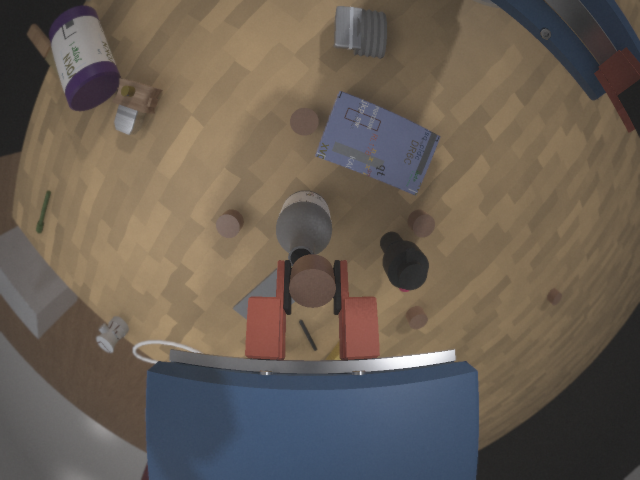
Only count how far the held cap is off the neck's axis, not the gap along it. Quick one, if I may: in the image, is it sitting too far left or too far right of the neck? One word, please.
right
